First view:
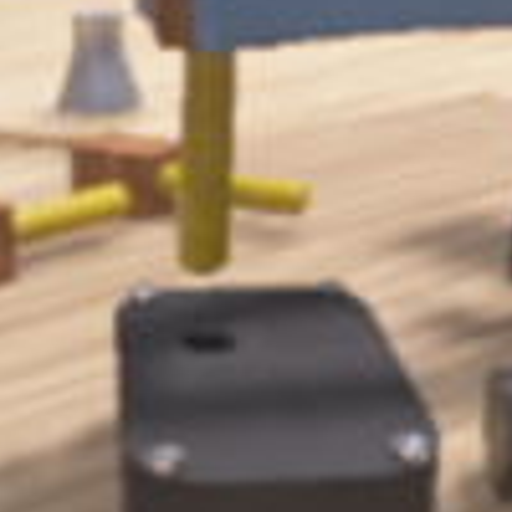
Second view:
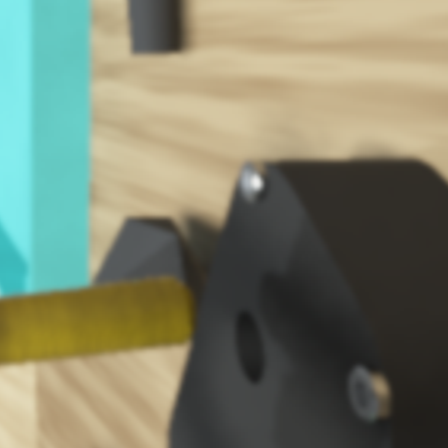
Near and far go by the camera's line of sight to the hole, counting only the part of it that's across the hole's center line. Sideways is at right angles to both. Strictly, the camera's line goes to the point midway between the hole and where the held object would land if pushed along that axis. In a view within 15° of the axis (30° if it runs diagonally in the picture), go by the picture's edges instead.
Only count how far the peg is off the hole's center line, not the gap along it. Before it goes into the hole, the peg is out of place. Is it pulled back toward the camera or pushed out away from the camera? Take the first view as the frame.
Pushed out

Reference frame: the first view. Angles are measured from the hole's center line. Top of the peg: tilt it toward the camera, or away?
Away

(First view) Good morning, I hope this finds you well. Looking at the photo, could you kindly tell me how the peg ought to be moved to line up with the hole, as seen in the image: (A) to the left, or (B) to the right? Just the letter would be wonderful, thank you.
B

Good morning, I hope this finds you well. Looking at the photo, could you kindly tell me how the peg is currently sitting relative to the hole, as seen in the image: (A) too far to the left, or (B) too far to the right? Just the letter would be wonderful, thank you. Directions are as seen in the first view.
A

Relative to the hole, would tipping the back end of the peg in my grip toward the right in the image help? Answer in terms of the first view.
No
